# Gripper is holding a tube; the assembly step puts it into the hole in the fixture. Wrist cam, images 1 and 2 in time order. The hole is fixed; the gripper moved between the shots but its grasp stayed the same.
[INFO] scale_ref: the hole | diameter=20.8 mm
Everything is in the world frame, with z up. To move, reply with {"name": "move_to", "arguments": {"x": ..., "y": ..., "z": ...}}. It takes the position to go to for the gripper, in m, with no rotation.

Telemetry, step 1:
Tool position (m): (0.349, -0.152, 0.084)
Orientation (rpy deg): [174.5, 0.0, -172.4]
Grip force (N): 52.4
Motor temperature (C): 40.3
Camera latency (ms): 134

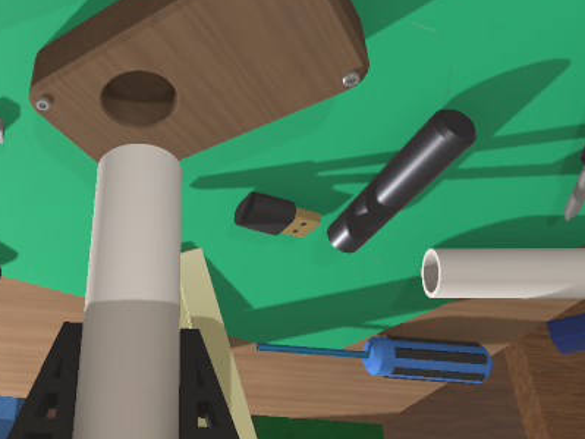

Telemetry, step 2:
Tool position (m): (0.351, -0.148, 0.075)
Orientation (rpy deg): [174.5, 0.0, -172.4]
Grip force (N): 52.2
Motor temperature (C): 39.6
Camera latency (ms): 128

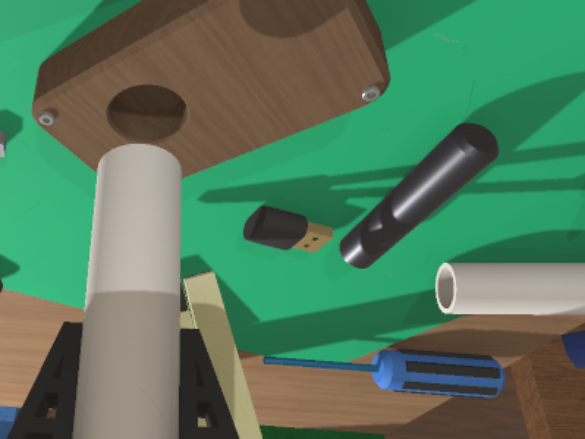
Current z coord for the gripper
0.075 m
